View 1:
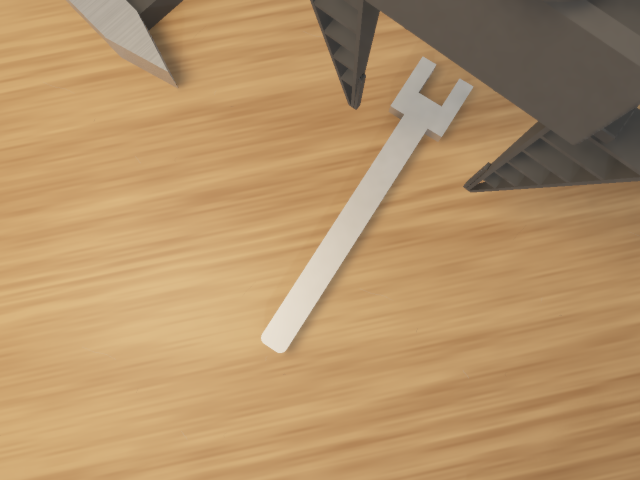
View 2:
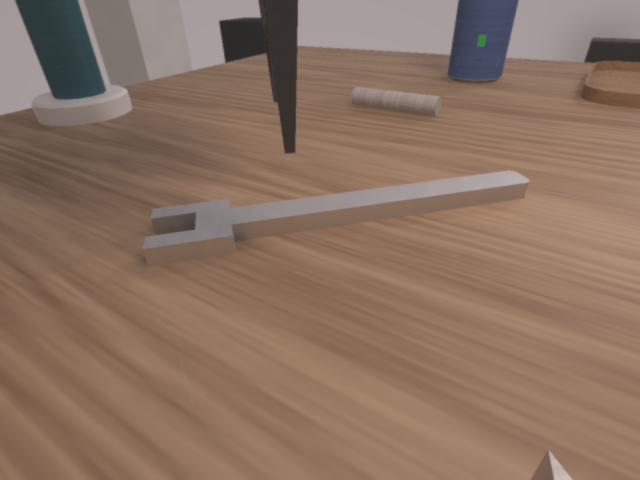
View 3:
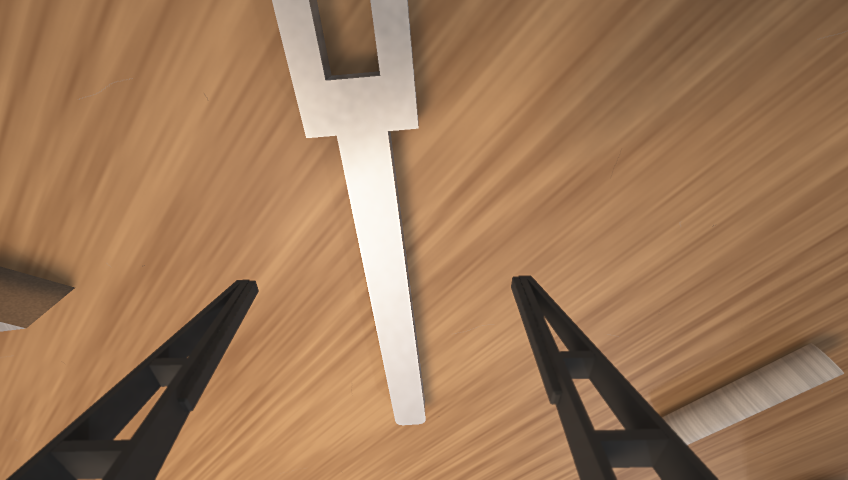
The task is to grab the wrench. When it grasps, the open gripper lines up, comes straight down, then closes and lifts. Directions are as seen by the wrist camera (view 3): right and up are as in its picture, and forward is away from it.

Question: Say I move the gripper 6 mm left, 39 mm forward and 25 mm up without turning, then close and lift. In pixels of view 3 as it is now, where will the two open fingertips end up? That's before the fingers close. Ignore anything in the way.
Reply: (286, 209) and (472, 207)

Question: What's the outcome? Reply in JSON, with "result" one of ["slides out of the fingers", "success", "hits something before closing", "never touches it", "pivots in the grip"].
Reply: {"result": "success"}
